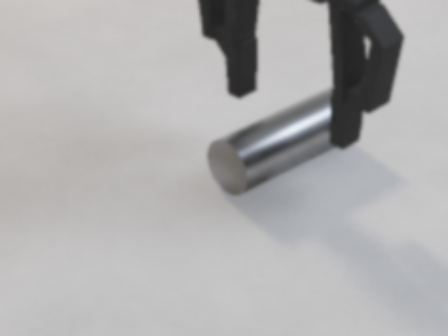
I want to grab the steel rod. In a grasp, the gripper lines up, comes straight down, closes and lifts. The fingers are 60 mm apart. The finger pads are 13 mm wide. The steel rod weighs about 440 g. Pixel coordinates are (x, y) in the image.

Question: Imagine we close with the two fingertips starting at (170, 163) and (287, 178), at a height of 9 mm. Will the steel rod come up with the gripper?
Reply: No
